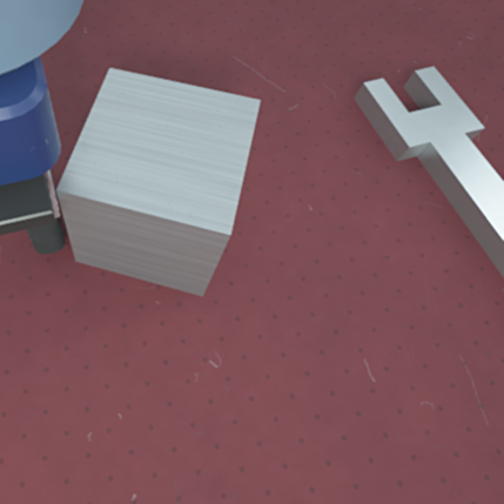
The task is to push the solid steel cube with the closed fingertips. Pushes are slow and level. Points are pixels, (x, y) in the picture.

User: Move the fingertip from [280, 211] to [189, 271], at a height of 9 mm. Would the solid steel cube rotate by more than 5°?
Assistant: Yes
